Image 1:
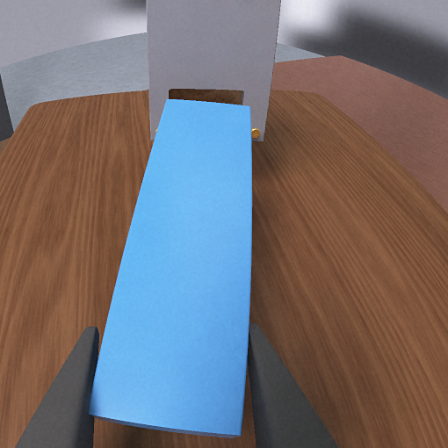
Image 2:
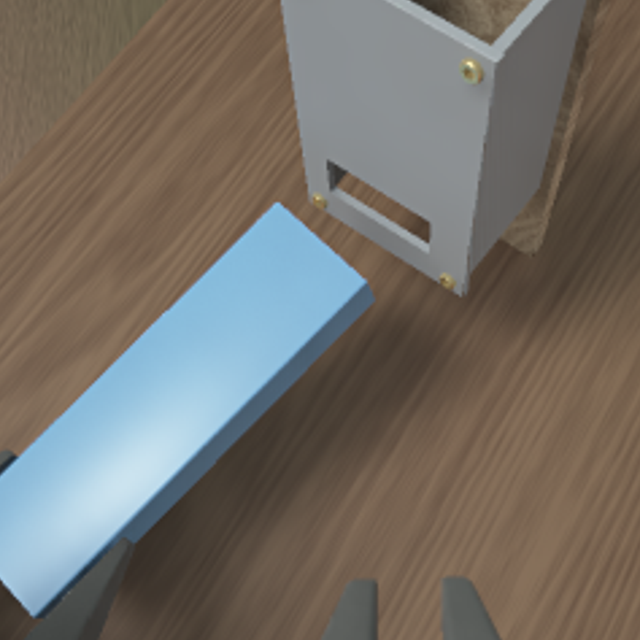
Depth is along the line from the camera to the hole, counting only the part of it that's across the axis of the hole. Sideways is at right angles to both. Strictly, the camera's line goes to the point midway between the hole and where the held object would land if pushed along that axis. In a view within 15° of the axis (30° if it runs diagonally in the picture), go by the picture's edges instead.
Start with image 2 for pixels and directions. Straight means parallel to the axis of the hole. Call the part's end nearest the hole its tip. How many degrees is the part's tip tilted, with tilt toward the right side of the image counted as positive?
3°
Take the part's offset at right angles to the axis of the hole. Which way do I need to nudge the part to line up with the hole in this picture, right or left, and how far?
Right, 3 mm
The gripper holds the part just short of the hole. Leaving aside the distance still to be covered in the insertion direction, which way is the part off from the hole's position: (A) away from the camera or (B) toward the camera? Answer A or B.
B
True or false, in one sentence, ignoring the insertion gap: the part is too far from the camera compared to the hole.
False, it is not too far from the camera.
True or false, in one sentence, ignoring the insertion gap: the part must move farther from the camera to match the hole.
True, it must move farther from the camera.
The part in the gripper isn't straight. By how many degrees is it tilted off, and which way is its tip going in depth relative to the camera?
15°, tip toward the camera
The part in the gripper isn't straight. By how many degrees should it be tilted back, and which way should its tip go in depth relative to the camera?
15°, tip away from the camera
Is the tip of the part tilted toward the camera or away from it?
toward
